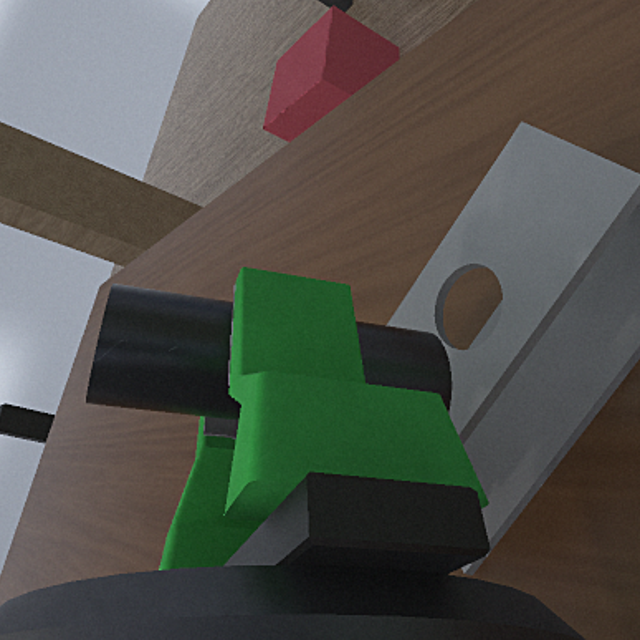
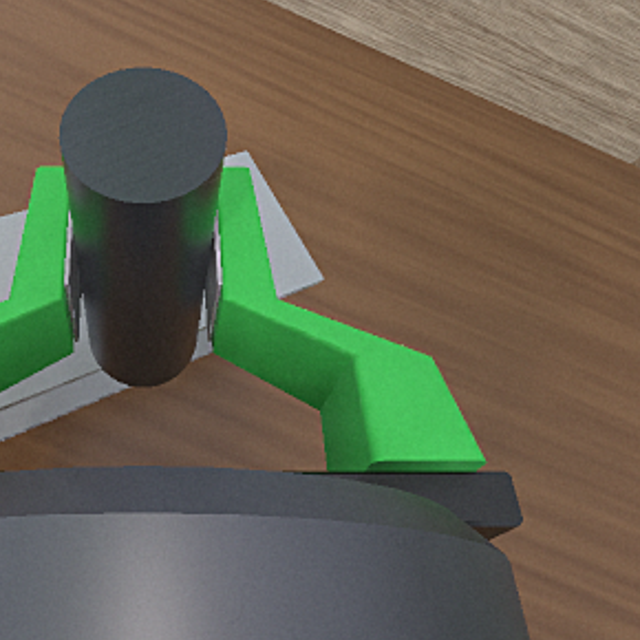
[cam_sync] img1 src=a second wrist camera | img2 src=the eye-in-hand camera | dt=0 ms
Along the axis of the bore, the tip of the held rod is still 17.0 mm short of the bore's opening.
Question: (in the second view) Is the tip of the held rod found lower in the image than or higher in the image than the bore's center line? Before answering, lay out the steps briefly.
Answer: Tip at [143, 332], bore at [132, 263]
Gap along the axis ≈ 17.0 mm
Pushed straight in, it lands at [118, 362]
Its miss has a component of 100.3 px toward the bottom of the picture
Scale that way ≈ 4.36 px/mm
Offset = 100.3 / 4.36 = 23.0 mm
=> lower
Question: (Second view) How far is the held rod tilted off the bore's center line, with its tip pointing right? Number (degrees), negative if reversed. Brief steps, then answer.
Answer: Tip at [143, 332]
50 mm back along its center line: [143, 194]
If it were straight, that would be at [248, 202]
The difference has a component of 101.3 px left
At about 6.75 px/mm, that's 101.3 / 6.75 = 15.0 mm
Its rear end leans asin(15.0 / 50) = 17° that way, so its tip points right
=> +17
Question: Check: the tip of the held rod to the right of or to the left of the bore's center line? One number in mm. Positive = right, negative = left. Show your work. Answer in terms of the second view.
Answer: Tip at [143, 332], bore at [132, 263]
Gap along the axis ≈ 17.0 mm
Pushed straight in, it lands at [118, 362]
Its miss has a component of 12.6 px left
Scale that way ≈ 4.43 px/mm
Offset = 12.6 / 4.43 = 2.8 mm
=> -2.8
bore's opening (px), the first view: [466, 305]
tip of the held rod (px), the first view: [425, 384]
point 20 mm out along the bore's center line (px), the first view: [405, 279]
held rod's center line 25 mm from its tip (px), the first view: [309, 369]
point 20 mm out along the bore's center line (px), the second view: [160, 221]
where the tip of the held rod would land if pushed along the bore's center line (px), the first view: [482, 404]
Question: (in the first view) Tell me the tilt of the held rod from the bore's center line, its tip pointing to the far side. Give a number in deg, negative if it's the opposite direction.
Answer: -13
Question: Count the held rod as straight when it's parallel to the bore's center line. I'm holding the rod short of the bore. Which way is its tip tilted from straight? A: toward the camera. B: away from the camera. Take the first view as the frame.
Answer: A
